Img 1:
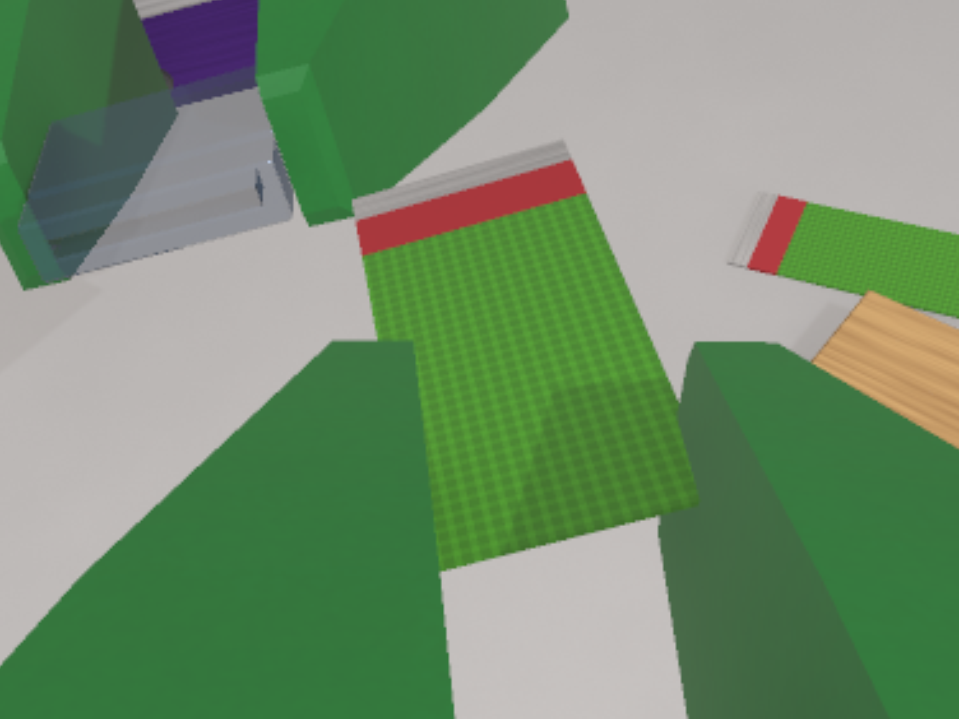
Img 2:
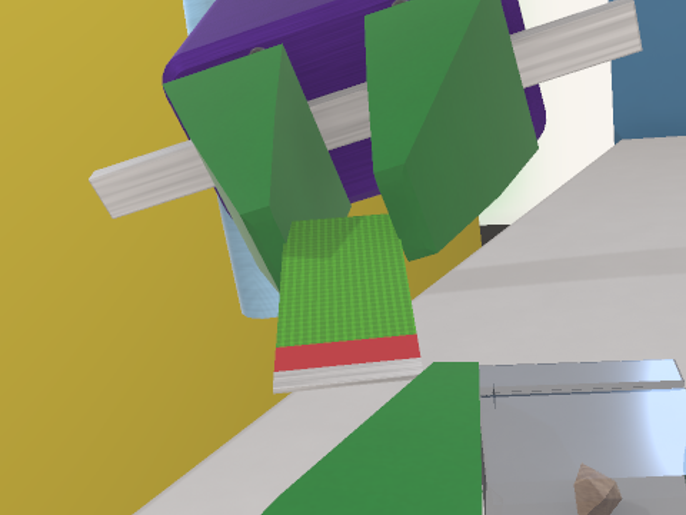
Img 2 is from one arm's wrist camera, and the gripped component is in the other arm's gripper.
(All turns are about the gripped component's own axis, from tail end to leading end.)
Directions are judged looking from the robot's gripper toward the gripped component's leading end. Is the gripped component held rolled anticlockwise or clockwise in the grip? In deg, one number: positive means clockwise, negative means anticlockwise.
-15.8
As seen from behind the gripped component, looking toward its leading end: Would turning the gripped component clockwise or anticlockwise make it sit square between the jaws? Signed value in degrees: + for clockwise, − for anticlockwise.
15.8
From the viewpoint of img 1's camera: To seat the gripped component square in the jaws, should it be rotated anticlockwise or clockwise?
clockwise
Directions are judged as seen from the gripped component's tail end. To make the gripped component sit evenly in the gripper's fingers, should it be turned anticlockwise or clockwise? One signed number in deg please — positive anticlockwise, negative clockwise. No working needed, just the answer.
-15.8
